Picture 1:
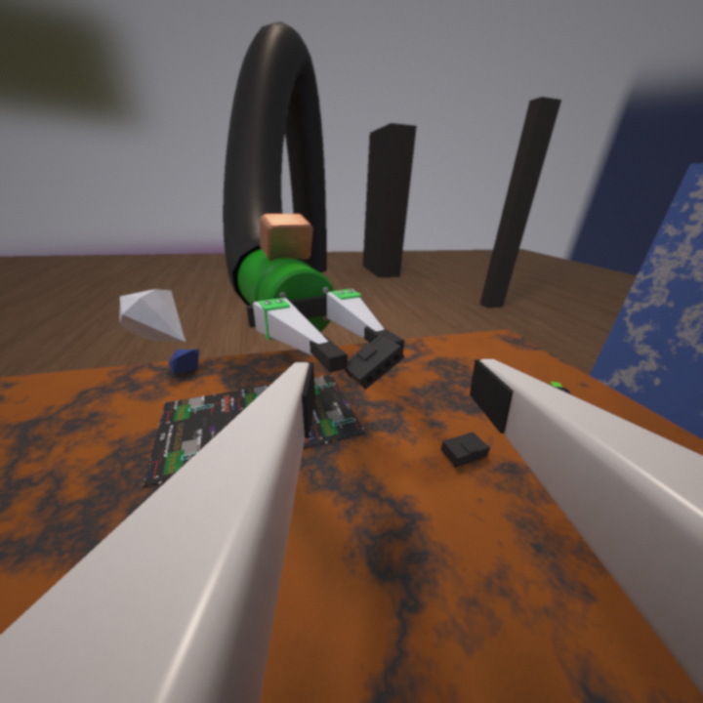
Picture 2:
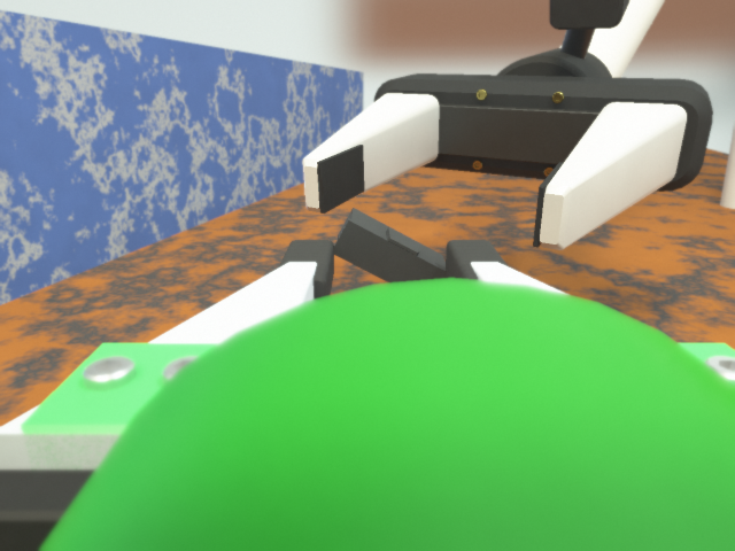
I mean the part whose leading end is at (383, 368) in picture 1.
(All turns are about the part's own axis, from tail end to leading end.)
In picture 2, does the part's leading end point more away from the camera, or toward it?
Away
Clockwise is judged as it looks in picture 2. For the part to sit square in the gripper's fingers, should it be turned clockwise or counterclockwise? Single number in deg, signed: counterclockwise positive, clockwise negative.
29
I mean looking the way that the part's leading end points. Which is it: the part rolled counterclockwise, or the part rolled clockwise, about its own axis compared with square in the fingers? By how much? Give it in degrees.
29° clockwise
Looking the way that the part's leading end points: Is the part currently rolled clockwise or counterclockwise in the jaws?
Clockwise
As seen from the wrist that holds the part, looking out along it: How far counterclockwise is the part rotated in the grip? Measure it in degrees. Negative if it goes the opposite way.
-29
